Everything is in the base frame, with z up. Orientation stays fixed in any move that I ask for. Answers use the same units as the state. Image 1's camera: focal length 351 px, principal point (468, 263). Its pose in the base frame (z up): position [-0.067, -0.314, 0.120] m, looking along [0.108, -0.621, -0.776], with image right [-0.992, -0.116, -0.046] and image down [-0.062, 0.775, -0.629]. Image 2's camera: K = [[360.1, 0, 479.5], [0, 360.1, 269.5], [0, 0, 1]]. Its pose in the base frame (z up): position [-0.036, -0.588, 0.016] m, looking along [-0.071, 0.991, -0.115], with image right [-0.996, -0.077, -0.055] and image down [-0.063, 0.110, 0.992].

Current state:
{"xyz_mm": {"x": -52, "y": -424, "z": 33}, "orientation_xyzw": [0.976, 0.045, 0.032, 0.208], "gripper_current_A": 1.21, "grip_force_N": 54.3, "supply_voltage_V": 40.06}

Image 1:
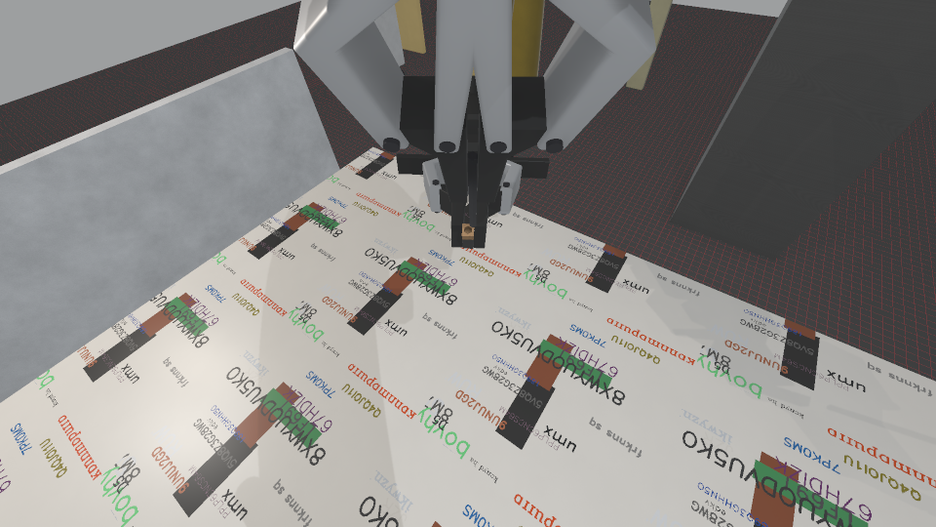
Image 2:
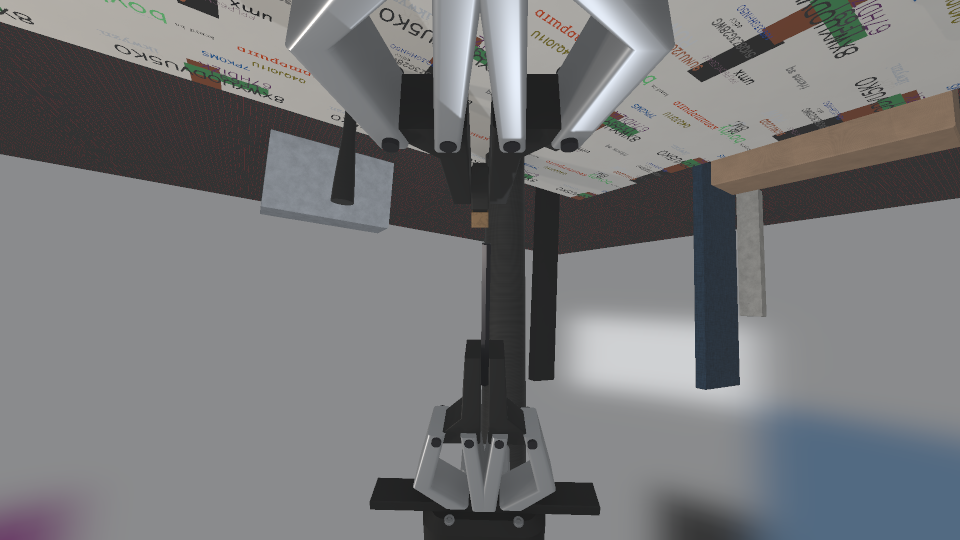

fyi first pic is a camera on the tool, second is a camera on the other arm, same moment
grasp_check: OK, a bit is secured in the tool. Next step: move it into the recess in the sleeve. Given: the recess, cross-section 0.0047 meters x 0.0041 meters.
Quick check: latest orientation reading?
[0.976, 0.045, 0.032, 0.208]
